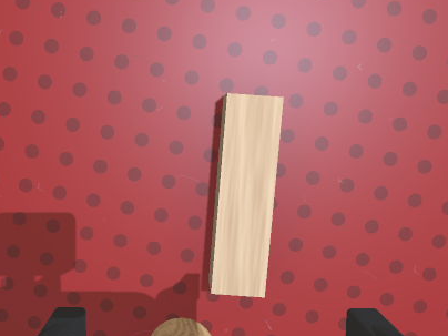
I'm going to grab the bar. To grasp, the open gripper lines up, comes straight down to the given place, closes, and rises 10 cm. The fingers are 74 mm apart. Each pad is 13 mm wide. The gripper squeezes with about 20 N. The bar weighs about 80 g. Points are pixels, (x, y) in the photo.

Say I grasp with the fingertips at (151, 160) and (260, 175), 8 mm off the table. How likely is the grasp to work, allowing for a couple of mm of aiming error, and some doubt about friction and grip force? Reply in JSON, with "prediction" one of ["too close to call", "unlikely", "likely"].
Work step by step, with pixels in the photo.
Way in: a finger hits the bar at (274, 192).
Answer: {"prediction": "unlikely"}
